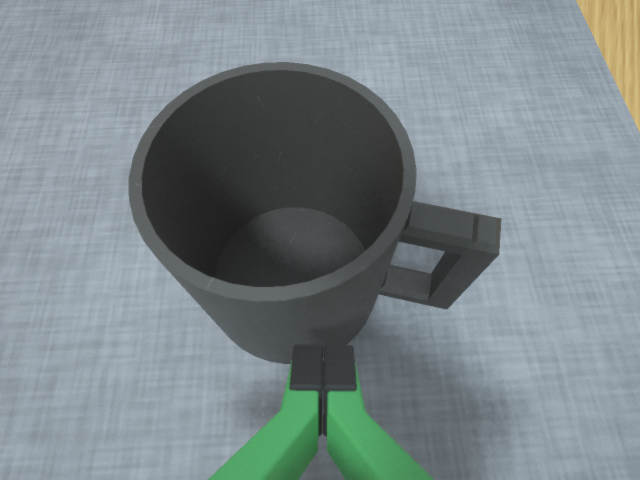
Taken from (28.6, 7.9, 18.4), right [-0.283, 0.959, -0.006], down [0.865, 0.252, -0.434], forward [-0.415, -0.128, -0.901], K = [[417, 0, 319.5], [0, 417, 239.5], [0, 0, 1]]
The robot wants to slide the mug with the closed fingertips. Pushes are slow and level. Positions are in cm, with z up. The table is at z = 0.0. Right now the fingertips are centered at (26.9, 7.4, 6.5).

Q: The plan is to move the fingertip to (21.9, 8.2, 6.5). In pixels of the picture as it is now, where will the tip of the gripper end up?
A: (388, 222)

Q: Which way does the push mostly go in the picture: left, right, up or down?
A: up

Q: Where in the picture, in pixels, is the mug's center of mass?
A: (302, 246)

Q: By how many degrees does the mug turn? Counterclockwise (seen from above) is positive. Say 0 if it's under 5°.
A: 34
